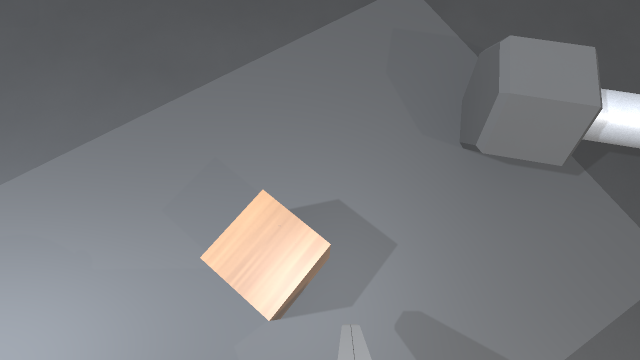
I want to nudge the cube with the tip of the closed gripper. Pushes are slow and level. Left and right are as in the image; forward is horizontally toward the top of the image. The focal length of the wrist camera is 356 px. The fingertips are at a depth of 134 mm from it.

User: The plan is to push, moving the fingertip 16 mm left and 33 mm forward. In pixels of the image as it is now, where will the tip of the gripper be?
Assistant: [307, 243]

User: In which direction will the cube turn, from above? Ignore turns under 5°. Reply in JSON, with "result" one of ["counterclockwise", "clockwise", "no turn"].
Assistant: {"result": "counterclockwise"}
